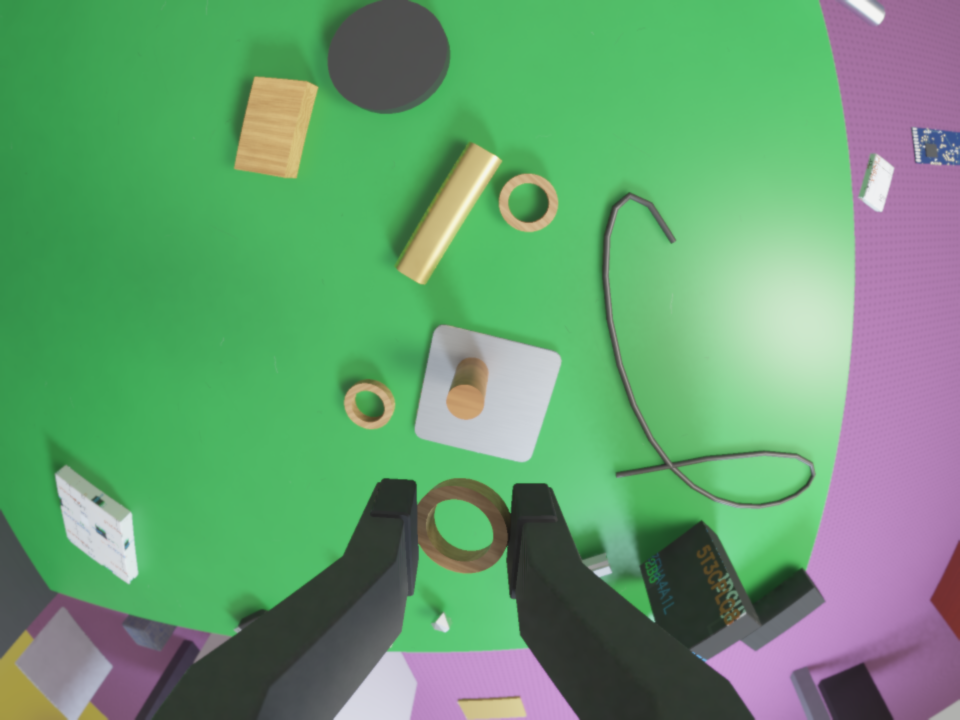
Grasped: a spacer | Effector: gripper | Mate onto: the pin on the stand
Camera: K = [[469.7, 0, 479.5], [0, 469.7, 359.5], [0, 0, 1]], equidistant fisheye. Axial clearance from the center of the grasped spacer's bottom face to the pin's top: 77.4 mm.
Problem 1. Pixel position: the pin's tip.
(465, 402)
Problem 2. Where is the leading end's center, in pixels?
(466, 521)
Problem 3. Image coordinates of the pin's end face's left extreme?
(446, 398)
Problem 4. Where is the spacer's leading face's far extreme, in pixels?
(456, 558)
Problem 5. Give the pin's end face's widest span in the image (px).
39
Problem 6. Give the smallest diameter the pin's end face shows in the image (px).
35
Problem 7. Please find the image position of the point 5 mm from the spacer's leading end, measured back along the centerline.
(460, 529)
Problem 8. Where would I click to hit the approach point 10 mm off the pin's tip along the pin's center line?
(462, 413)
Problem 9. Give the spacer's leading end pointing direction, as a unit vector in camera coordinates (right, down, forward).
[0.28, -0.11, 0.96]
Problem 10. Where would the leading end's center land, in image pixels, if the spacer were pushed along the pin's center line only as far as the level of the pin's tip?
(484, 400)
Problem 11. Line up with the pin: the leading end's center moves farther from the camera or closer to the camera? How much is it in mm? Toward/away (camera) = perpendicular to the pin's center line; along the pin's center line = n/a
3 mm farther
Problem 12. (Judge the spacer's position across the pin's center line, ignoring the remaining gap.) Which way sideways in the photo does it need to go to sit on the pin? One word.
left
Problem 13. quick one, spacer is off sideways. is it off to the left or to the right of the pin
to the right
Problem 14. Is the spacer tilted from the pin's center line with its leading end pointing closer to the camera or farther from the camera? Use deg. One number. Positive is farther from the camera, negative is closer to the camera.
+11
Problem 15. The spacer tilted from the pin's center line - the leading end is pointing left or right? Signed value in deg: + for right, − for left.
+14
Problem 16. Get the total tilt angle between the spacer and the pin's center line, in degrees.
18
